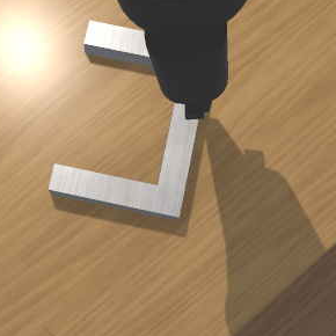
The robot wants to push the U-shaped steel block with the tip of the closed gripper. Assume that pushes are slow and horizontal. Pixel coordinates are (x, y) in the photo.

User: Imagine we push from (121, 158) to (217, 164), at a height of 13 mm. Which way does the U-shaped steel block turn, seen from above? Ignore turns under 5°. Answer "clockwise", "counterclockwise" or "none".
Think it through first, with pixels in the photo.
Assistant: In the photo, it goes mostly right.
The center of mass is at (149, 122).
The push's line passes below the center of mass.
Pushing right, below the center of mass, turns it counterclockwise.
Answer: counterclockwise
